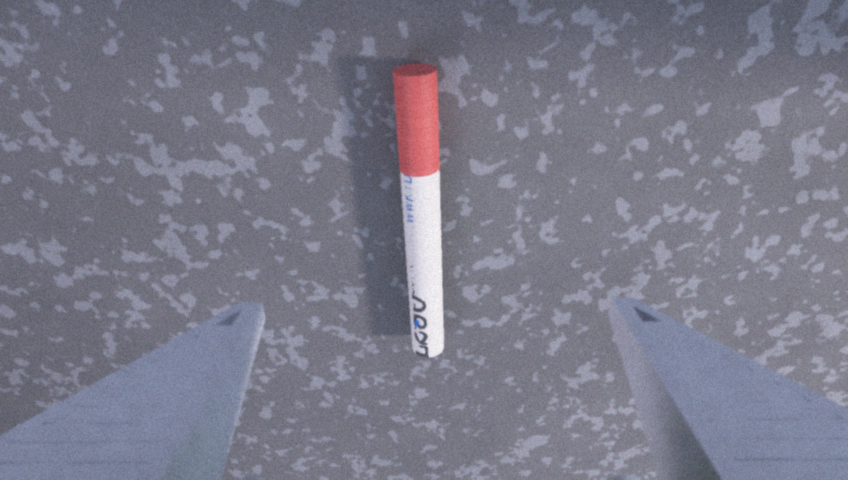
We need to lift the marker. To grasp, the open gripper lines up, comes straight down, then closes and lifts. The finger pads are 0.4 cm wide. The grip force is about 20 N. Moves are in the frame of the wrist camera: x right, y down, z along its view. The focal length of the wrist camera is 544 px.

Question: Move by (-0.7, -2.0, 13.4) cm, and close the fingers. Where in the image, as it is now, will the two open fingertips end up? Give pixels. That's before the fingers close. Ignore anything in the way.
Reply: (338, 224) and (489, 222)

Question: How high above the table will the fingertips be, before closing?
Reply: 0.7 cm

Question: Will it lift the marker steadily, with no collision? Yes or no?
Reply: Yes
